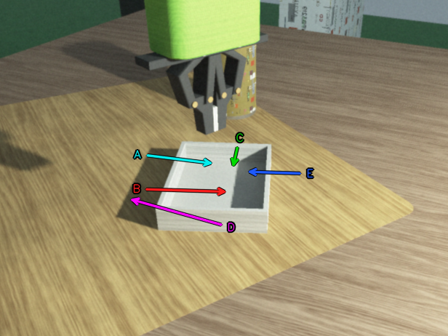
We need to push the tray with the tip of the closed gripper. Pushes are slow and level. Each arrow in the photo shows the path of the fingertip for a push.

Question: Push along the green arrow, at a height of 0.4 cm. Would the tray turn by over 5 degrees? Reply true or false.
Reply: false
